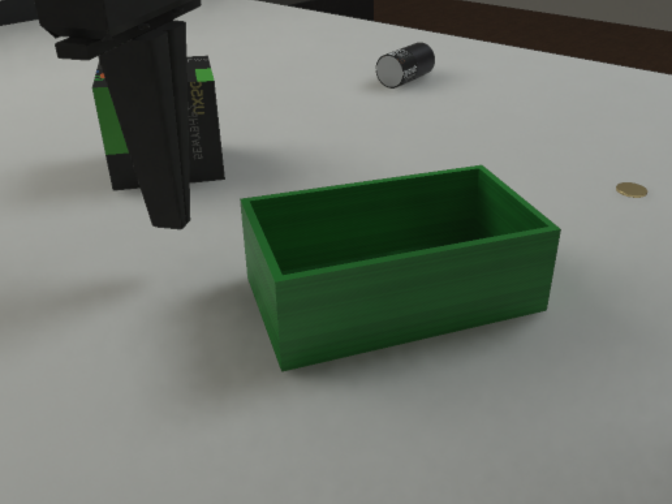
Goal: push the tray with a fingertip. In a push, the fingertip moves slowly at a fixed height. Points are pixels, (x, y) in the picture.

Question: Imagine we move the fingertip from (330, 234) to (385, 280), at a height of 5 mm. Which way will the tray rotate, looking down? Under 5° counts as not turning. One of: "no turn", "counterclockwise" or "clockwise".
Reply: no turn
